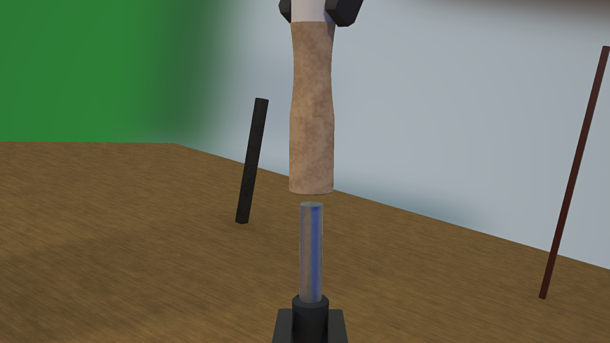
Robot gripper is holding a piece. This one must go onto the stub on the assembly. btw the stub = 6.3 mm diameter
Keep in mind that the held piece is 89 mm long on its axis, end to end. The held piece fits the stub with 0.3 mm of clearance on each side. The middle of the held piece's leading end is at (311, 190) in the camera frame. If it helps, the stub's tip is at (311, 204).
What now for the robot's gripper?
It's lined up and straight, so push it straight on.
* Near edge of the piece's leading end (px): (311, 195)
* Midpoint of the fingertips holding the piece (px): (313, 19)
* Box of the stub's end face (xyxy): [300, 201, 322, 206]
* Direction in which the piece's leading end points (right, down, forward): [-0.01, 0.99, 0.17]
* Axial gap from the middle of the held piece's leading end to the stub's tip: 4 mm
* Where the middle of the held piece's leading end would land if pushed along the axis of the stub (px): (311, 204)
